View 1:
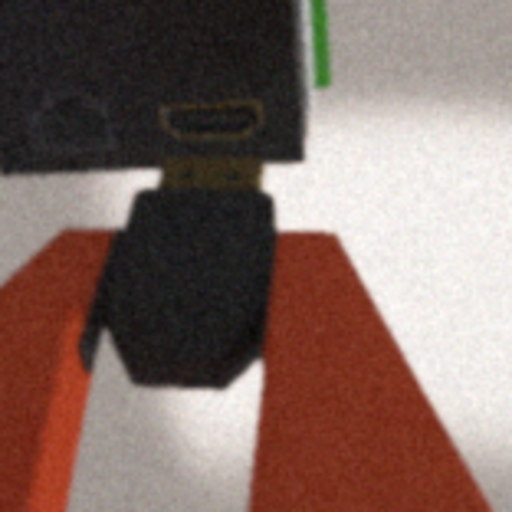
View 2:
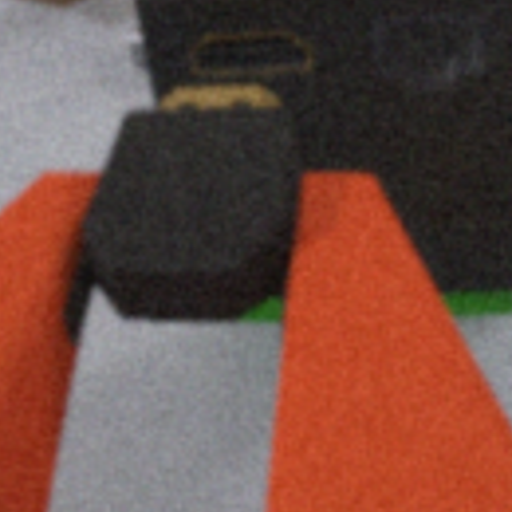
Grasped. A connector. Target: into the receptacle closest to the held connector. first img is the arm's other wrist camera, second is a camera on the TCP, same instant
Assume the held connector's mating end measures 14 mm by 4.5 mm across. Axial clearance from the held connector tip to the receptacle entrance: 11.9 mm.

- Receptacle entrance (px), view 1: [211, 120]
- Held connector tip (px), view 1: [215, 168]
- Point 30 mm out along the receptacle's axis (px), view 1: [180, 249]
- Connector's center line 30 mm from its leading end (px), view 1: [182, 341]
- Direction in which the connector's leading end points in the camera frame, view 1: [0.00, -0.66, 0.75]
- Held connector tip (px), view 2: [220, 103]
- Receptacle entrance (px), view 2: [249, 53]
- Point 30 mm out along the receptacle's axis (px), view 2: [219, 209]
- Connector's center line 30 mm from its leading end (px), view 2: [182, 263]
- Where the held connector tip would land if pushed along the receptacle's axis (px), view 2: [233, 49]
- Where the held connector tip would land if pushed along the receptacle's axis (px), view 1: [225, 124]
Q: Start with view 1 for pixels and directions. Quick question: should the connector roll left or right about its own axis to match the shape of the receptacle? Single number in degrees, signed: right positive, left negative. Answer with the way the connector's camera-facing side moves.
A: -3
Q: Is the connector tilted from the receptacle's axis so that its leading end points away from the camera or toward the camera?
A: Toward
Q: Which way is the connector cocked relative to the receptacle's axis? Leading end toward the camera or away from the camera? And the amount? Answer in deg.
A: Toward, 6 deg
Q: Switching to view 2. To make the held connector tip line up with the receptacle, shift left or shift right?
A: Right
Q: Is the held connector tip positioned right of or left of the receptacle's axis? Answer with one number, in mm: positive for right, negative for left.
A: -2
